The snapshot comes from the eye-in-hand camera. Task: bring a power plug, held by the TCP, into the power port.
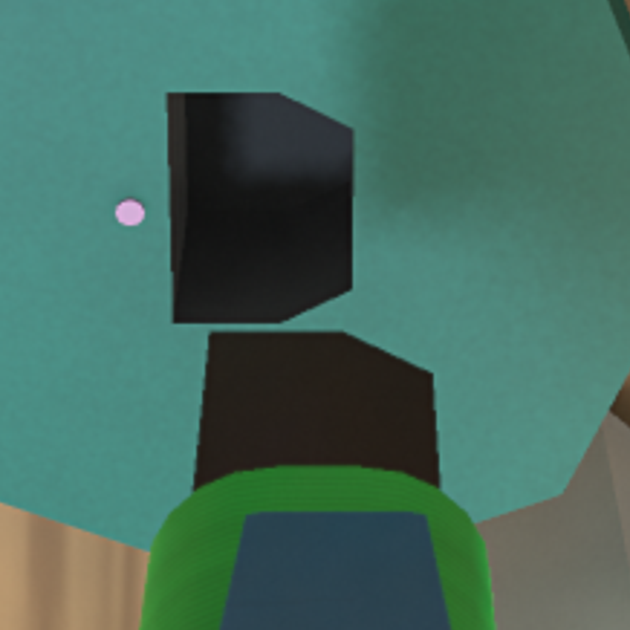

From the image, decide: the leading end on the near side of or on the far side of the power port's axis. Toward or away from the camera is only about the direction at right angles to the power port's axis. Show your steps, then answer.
Leading end at [321, 465], power port at [261, 210]
Gap along the axis ≈ 30.8 mm
Pushed straight in, it lands at [325, 196]
Its miss has a component of 16.5 px to the near side
Scale that way ≈ 12.2 px/mm
Offset = 16.5 / 12.2 = 1.4 mm
Answer: near side
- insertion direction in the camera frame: [-0.01, -0.35, 0.94]
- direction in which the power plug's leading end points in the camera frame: [-0.01, -0.35, 0.94]
